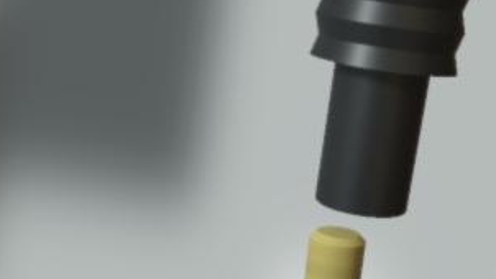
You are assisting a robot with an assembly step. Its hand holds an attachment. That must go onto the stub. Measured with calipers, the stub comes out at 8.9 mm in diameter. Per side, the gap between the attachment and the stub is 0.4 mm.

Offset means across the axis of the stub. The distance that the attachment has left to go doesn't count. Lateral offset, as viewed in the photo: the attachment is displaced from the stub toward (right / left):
Right

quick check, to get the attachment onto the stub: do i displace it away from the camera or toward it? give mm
toward the camera, 3.0 mm

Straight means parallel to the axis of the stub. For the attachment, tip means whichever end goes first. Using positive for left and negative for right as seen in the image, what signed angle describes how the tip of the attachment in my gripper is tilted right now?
2°
